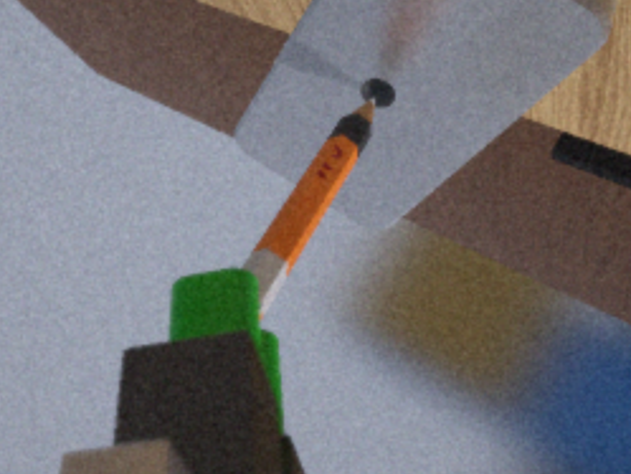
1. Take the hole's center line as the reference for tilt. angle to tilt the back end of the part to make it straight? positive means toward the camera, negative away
-6°
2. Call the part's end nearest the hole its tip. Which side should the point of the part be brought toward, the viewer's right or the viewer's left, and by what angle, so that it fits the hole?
The viewer's left, 4°
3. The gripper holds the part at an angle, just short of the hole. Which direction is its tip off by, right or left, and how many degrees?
Right, 4 degrees
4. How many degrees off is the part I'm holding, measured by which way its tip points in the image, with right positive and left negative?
4°
